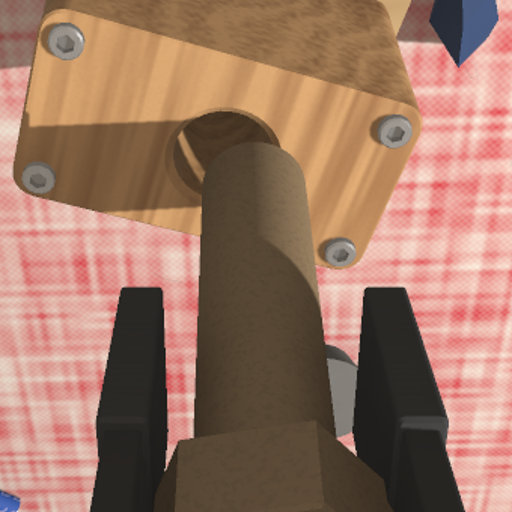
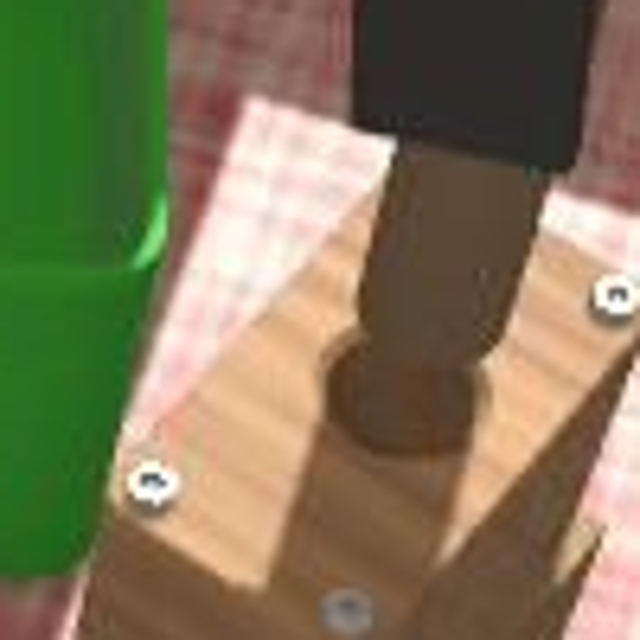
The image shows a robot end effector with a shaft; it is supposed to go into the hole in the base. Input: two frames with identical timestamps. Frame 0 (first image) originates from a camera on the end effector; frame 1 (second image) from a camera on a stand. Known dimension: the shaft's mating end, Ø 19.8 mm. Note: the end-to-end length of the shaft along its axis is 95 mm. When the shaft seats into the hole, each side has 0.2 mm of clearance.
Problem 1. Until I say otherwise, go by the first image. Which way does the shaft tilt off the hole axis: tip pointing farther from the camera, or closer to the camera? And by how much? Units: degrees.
farther, 1°
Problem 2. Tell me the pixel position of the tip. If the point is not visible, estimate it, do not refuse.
(253, 185)
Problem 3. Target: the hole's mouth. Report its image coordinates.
(223, 160)
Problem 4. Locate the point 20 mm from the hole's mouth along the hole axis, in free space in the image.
(223, 216)
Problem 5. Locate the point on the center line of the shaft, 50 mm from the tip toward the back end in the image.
(260, 352)
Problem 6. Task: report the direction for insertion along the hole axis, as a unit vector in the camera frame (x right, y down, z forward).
[0.00, -0.64, 0.77]
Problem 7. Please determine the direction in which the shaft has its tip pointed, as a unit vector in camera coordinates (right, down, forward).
[0.00, -0.63, 0.78]
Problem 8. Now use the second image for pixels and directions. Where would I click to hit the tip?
(430, 313)
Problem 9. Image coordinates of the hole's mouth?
(403, 388)
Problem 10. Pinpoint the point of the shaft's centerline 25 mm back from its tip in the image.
(466, 188)
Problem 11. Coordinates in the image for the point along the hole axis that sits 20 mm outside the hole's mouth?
(433, 293)
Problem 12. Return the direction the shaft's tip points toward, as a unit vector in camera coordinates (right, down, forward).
[-0.05, 0.52, 0.85]
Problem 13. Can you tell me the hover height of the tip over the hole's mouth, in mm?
9.0 mm
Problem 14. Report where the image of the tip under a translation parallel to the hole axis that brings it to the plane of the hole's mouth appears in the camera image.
(416, 355)
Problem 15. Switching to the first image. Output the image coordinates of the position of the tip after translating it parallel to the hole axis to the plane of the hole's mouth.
(252, 161)
